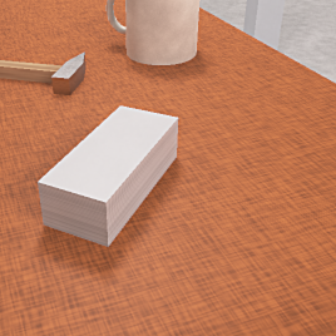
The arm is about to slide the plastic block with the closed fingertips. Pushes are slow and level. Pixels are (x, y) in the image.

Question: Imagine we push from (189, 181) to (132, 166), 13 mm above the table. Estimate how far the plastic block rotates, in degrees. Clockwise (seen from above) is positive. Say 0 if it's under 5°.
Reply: -13
